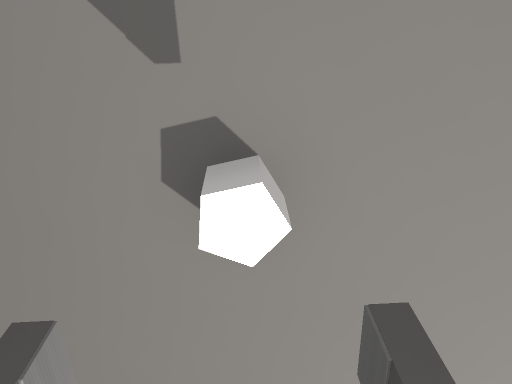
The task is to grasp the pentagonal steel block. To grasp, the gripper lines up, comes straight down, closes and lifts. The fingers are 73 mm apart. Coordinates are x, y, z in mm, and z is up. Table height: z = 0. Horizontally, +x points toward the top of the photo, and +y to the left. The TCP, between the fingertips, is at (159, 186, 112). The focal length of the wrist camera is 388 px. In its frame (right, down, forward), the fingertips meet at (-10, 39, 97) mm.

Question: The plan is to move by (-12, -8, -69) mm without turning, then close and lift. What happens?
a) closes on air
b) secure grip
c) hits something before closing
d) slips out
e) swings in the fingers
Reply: a

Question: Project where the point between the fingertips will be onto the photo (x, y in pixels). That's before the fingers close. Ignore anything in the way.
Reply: (246, 241)
